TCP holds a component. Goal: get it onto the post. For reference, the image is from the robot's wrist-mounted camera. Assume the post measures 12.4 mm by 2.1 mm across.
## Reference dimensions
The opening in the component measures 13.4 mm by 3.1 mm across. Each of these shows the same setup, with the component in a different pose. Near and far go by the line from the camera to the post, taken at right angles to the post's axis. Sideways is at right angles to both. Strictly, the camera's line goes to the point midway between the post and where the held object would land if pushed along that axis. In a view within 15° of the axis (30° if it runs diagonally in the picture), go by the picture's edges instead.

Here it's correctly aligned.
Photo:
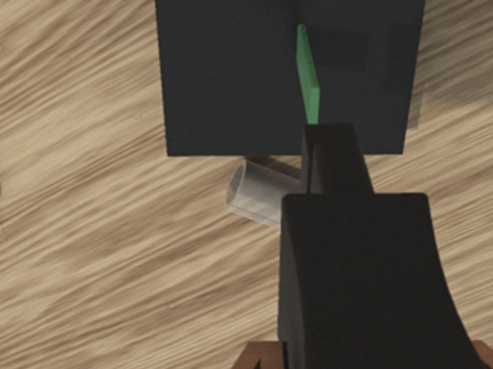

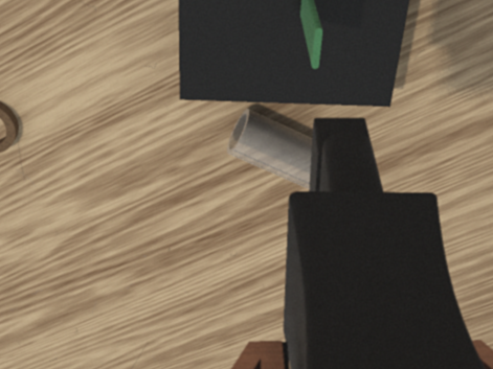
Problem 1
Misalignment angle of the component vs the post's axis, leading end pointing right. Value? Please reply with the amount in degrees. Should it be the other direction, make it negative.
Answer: 2
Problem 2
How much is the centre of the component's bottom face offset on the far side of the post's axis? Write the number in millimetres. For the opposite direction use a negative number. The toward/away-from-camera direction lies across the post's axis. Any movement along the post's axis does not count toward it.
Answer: 0
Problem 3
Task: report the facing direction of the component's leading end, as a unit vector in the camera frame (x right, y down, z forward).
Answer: [0.03, -0.59, 0.81]

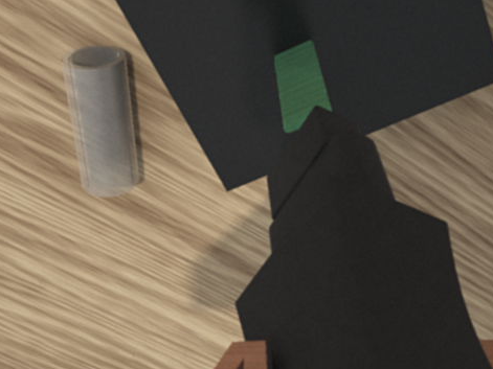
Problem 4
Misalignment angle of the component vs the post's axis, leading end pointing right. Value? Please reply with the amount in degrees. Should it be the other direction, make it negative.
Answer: -1
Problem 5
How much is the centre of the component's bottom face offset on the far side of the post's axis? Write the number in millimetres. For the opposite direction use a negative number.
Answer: -3
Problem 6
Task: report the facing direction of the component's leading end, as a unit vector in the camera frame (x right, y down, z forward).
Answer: [-0.04, -0.62, 0.78]

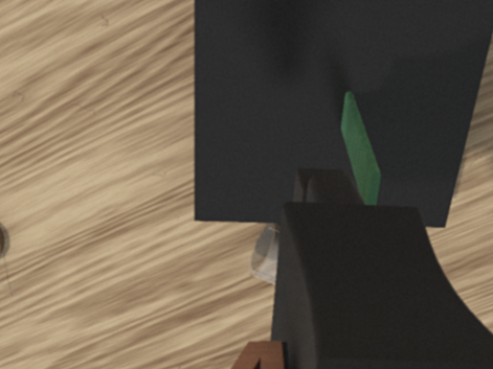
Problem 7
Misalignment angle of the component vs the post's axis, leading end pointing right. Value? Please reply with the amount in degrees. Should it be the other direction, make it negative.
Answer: -4
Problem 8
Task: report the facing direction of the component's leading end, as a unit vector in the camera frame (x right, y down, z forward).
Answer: [-0.02, -0.38, 0.93]

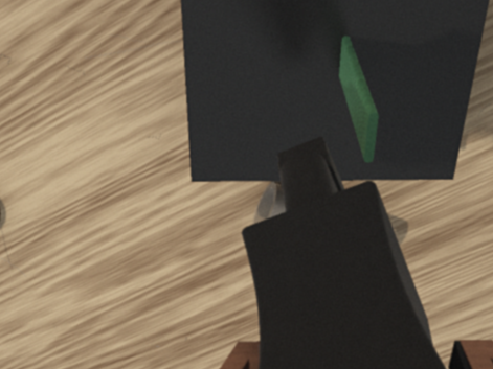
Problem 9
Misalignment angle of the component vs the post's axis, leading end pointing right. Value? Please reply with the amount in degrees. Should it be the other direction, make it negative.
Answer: -2
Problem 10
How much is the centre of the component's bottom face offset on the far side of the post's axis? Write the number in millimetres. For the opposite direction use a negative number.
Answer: 6
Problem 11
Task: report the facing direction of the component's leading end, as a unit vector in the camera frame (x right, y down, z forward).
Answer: [-0.01, -0.50, 0.87]

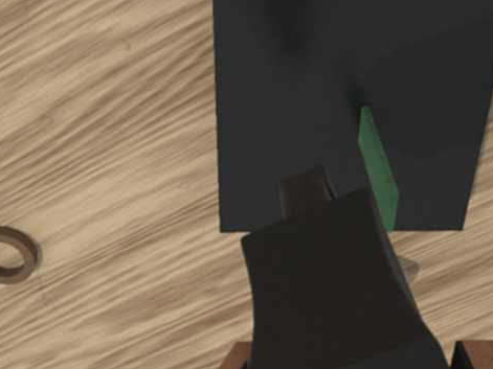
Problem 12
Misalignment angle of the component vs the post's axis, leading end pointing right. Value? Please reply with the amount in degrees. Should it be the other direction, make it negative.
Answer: -3
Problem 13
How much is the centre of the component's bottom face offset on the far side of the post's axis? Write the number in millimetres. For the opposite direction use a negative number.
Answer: -11
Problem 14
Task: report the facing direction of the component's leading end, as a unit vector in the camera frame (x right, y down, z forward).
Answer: [0.01, -0.38, 0.93]

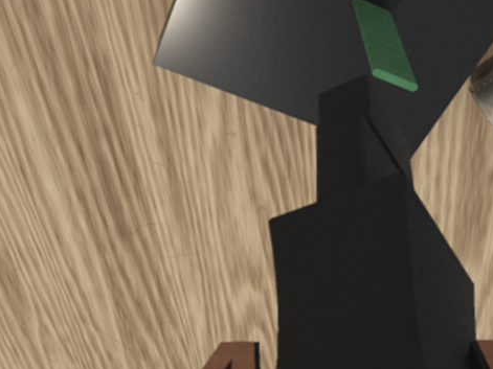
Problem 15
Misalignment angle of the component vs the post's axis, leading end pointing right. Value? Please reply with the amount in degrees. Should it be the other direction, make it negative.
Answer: 6
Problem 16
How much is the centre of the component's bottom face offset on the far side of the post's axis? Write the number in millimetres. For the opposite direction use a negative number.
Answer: -10
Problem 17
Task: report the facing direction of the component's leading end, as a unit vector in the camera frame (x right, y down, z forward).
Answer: [0.07, -0.74, 0.67]

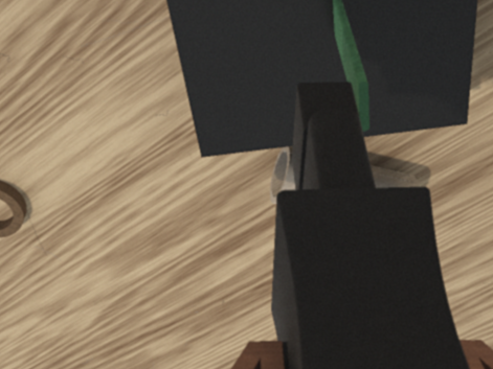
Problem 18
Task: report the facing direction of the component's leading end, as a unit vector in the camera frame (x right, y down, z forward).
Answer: [-0.03, -0.72, 0.69]
